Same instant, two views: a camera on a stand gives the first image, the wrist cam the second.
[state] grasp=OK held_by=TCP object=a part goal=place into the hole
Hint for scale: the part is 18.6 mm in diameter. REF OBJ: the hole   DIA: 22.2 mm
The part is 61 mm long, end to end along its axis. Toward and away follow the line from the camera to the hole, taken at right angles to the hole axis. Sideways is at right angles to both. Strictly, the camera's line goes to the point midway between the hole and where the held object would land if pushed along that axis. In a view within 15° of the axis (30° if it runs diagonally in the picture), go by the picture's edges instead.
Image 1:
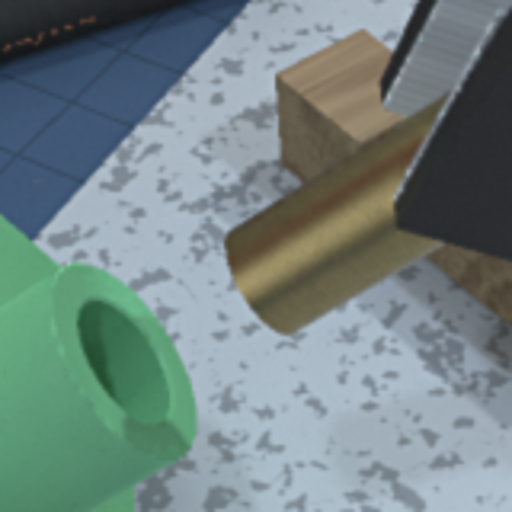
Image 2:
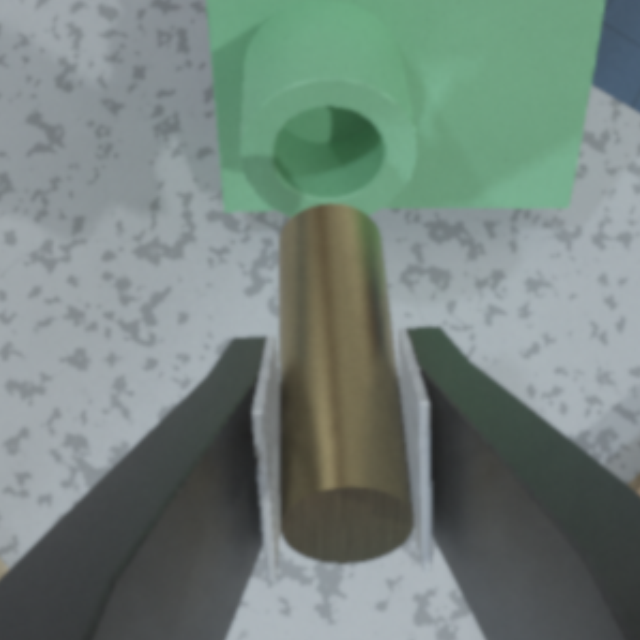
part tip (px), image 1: (262, 282)
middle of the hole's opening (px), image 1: (127, 361)
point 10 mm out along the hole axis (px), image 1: (173, 332)
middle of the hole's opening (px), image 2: (329, 155)
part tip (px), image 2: (330, 245)
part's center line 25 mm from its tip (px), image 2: (336, 343)
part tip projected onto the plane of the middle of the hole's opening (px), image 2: (324, 155)
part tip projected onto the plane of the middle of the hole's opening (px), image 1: (127, 365)
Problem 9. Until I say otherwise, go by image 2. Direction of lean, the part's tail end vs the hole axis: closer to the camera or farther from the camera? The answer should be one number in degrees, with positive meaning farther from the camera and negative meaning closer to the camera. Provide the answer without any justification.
0
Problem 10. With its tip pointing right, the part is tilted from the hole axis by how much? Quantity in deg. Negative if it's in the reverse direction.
0
